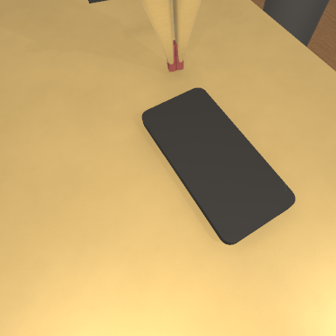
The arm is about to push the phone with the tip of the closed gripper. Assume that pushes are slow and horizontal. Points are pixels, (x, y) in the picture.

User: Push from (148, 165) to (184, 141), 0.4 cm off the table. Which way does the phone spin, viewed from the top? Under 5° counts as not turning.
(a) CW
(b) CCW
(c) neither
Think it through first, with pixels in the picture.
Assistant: In the picture, it goes mostly right.
The center of mass is at (212, 156).
The push's line passes above the center of mass.
Pushing right, above the center of mass, turns it clockwise.
Answer: a
